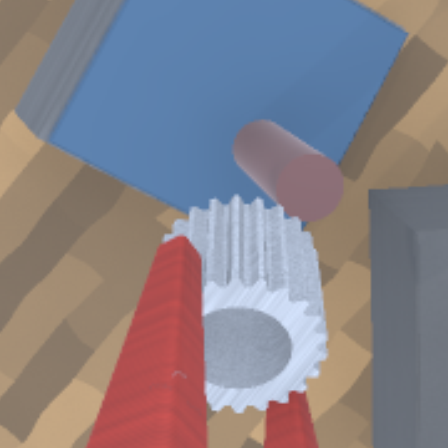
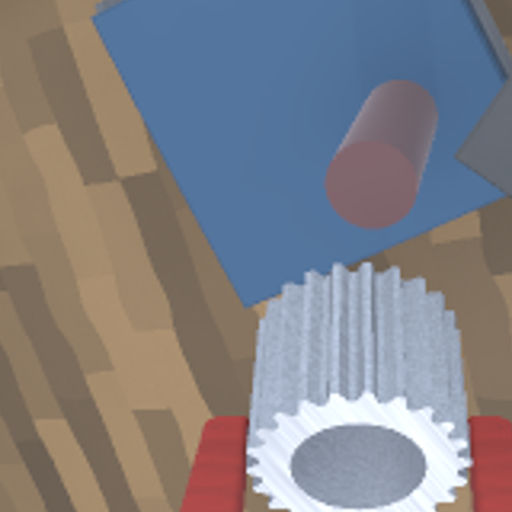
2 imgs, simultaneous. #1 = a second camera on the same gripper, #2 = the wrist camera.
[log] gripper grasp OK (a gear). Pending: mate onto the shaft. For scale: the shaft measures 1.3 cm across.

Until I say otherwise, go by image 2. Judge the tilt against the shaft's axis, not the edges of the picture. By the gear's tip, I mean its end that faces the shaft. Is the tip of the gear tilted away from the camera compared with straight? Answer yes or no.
no
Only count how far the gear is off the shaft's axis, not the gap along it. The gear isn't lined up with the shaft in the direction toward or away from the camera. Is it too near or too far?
Too far
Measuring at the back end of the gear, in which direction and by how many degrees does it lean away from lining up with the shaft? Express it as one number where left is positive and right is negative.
-13°
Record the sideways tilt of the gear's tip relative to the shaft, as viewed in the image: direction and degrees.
Left, 13°
